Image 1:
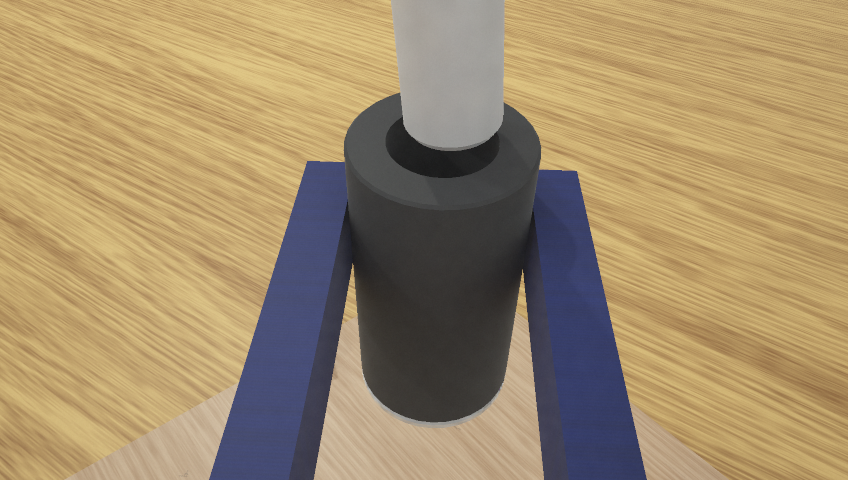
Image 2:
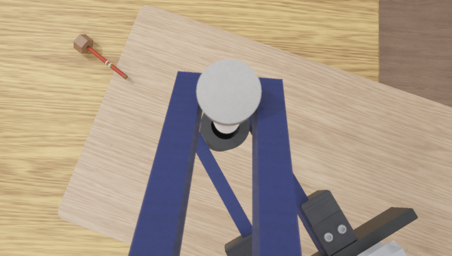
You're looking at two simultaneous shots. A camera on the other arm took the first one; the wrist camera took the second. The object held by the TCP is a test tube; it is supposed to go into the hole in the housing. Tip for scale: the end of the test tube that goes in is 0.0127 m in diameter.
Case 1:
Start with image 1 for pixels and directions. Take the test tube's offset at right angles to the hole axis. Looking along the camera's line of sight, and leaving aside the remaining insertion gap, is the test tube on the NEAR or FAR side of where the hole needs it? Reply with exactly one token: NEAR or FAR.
FAR

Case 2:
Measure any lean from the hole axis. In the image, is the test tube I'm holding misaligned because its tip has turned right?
Yes

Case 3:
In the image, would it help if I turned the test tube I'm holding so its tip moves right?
No

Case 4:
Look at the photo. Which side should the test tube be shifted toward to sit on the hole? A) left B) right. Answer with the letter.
A

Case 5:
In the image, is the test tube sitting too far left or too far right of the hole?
Right

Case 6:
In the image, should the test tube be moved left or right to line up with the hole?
Left
